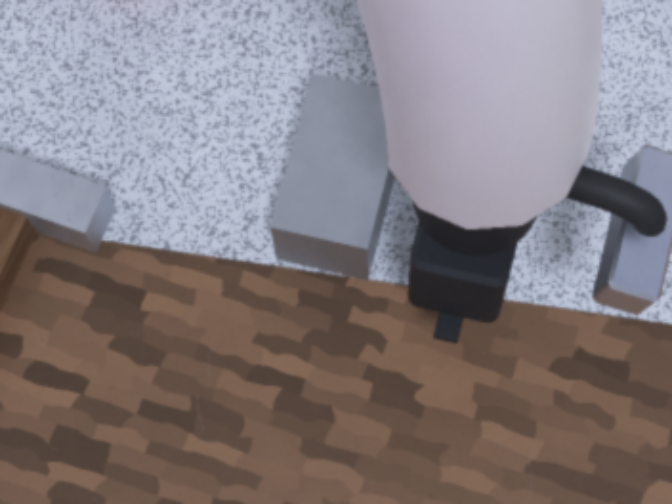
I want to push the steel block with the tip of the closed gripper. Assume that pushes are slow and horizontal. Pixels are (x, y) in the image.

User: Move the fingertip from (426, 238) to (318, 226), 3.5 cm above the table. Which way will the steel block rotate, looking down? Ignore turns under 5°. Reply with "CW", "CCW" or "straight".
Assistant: CW
